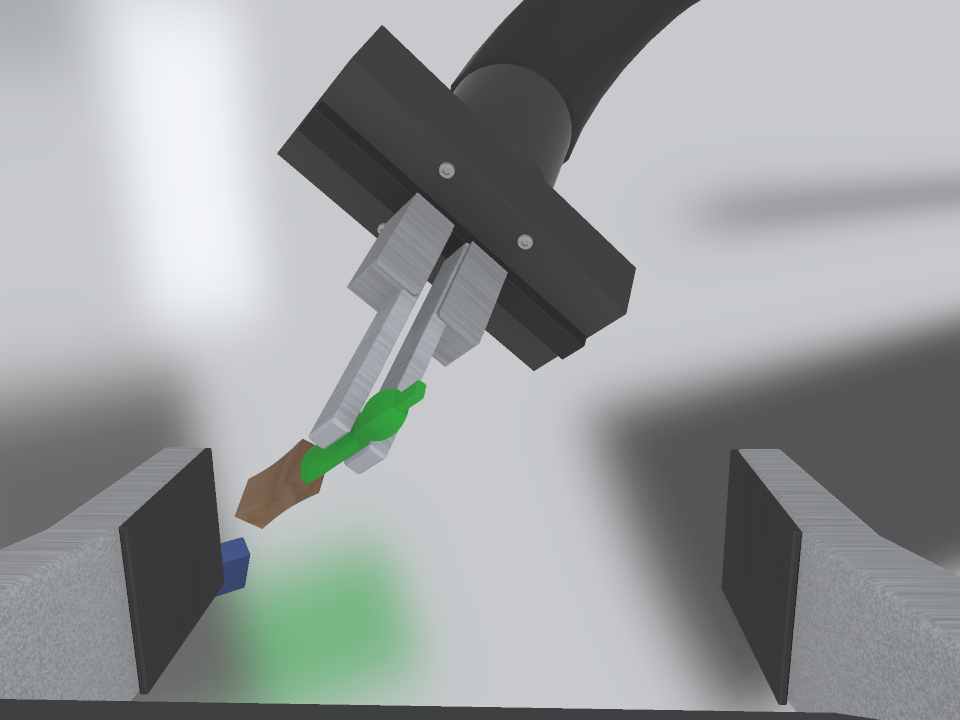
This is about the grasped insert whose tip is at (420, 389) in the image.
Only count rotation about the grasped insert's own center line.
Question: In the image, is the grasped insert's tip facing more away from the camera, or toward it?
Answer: Toward
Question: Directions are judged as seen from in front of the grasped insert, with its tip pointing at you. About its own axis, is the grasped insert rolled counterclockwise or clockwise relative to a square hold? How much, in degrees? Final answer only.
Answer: Counterclockwise, 10°
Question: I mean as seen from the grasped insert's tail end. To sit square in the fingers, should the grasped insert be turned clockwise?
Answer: No
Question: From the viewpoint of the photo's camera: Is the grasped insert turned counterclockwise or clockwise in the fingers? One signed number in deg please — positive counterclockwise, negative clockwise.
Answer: 10
